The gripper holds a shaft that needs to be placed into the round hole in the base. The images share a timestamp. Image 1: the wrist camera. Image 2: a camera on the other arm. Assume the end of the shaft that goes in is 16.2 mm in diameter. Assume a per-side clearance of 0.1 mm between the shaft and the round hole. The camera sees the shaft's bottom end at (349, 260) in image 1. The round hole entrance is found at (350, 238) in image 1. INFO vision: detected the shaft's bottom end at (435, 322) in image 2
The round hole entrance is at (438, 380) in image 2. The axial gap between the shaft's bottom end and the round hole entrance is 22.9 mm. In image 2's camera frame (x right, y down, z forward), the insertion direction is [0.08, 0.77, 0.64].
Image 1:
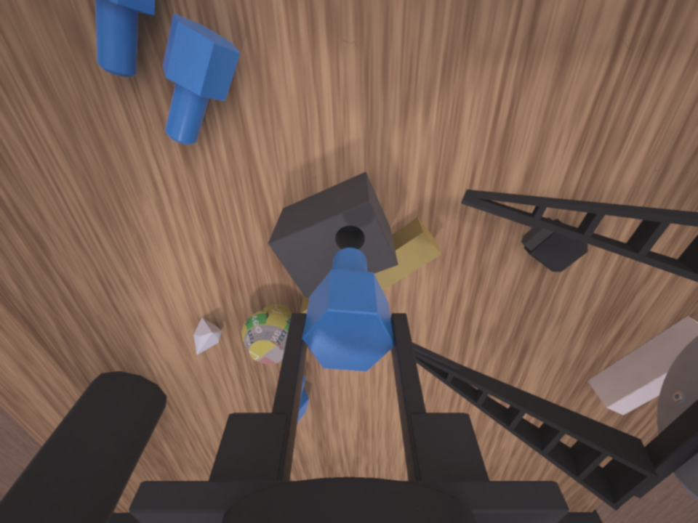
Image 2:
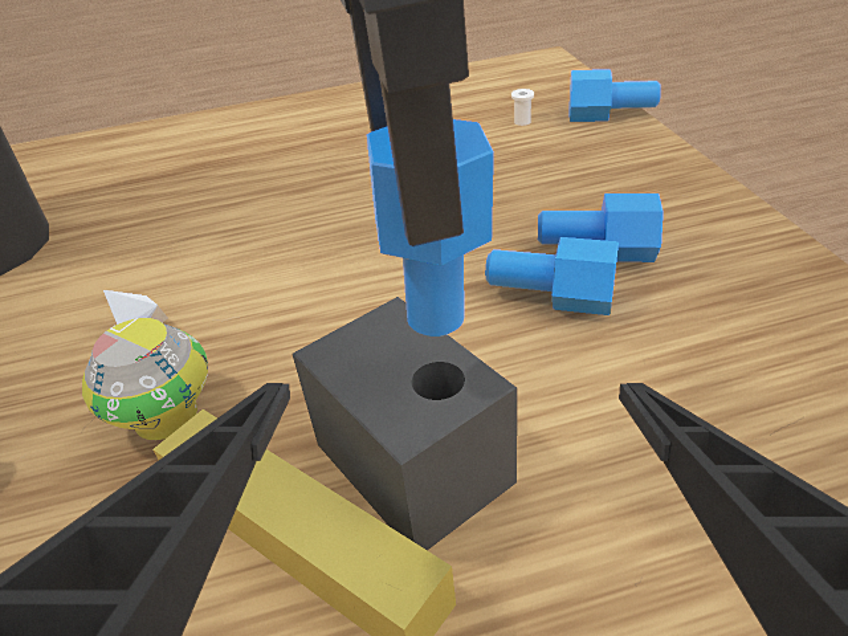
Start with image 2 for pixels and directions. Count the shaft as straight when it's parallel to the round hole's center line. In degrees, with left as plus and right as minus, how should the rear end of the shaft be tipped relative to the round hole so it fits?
+2°
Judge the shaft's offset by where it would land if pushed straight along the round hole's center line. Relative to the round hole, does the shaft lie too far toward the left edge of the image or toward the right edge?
It lies too far toward the right edge.
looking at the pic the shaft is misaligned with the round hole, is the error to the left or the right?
to the right
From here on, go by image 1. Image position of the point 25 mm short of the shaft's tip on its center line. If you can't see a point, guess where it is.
(349, 290)
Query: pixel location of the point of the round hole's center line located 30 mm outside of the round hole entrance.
(349, 270)
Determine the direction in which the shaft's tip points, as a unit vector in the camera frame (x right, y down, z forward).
[0.01, -0.52, 0.86]
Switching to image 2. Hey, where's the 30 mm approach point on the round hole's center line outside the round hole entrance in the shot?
(430, 304)
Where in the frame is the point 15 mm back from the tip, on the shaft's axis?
(434, 280)
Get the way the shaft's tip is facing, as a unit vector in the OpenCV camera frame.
[0.04, 0.78, 0.63]
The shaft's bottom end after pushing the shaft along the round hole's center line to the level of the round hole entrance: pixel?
(441, 379)
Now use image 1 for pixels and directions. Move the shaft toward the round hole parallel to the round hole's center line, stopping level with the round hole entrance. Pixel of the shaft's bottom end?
(350, 237)
